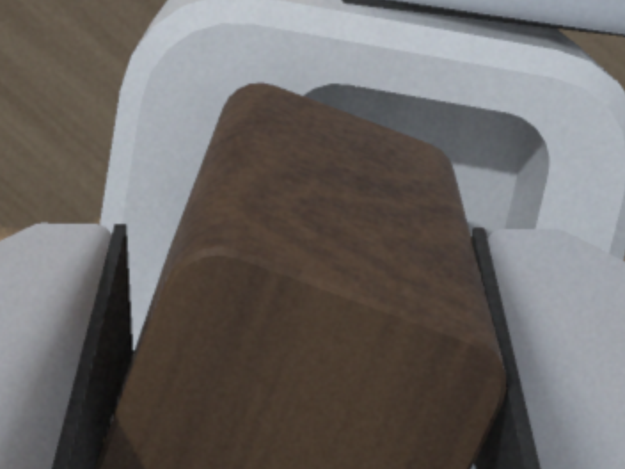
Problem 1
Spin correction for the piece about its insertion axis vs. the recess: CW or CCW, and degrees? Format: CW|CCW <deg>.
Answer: CCW 11
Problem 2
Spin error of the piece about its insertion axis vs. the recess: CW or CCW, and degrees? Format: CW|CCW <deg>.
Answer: CW 11
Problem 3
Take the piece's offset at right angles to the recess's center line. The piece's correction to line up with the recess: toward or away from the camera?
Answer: Away
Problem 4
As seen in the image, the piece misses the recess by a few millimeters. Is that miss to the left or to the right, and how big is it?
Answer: To the left, 6.4 mm
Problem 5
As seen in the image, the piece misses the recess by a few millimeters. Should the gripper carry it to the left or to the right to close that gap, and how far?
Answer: To the right, 6.4 mm
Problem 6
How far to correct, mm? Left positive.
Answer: -6.4 mm
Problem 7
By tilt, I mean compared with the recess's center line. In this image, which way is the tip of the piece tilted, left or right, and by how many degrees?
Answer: Right, 2 degrees
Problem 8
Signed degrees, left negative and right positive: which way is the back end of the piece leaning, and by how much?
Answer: -2°
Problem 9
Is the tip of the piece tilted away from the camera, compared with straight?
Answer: No
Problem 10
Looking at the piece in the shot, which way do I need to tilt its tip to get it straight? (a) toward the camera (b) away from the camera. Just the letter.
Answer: b
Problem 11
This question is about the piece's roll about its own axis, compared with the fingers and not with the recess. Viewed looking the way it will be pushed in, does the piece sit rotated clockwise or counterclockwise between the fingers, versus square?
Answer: clockwise
